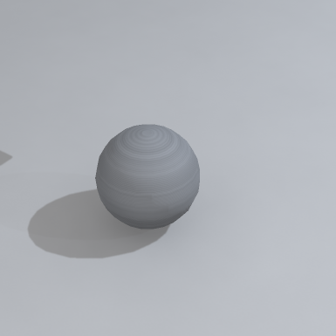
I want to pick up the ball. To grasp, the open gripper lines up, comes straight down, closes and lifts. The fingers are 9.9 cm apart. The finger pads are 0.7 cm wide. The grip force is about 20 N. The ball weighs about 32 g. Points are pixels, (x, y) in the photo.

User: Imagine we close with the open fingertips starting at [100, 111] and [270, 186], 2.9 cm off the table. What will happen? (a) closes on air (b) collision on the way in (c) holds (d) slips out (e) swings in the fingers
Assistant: d
